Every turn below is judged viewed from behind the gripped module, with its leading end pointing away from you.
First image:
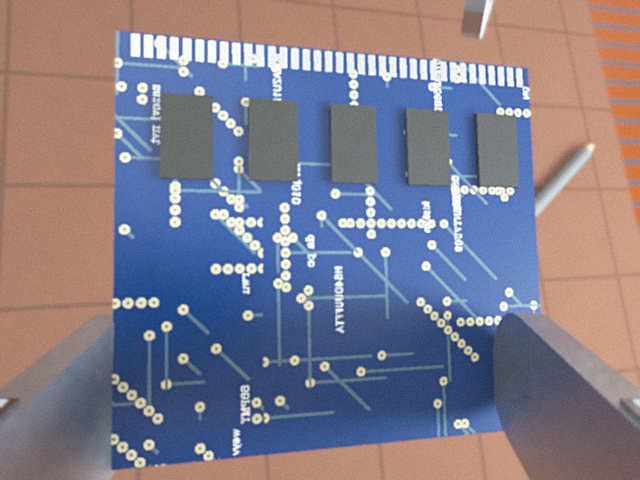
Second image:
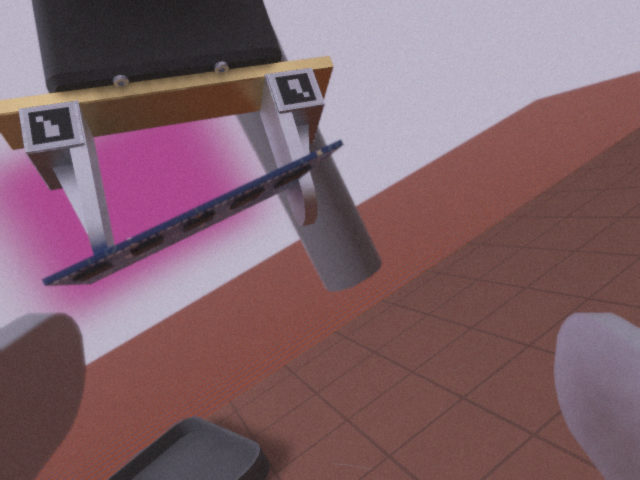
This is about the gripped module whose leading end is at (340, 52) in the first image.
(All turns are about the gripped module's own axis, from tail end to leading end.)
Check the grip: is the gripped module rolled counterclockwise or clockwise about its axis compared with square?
clockwise
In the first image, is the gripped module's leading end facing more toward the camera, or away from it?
away
